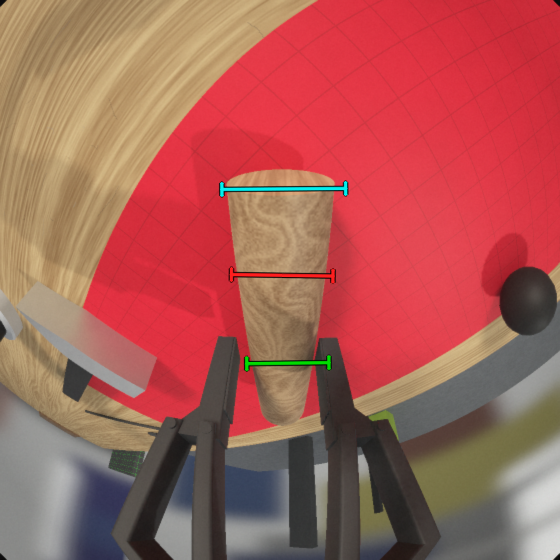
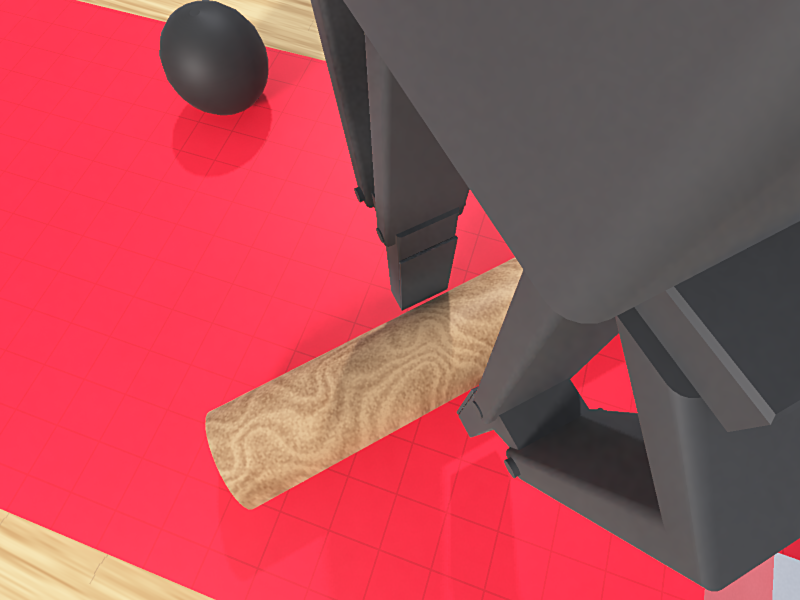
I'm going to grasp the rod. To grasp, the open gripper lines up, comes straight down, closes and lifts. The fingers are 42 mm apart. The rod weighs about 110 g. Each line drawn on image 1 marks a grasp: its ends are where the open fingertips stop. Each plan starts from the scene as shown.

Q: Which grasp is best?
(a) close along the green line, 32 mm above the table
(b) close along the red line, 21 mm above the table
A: (b)
